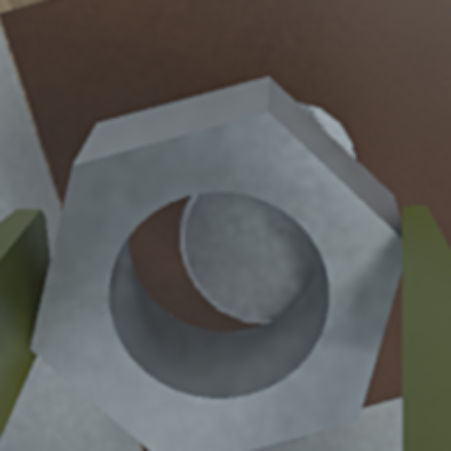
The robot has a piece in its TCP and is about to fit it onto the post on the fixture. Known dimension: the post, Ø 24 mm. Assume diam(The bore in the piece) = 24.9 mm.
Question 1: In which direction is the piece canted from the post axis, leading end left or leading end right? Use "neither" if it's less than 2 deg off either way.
left
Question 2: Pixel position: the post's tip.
(267, 241)
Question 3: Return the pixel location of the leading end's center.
(226, 240)
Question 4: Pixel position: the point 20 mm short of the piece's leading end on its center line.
(220, 296)
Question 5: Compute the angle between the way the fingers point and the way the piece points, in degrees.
8 deg
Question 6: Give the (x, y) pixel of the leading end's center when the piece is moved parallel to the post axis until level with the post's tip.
(229, 231)
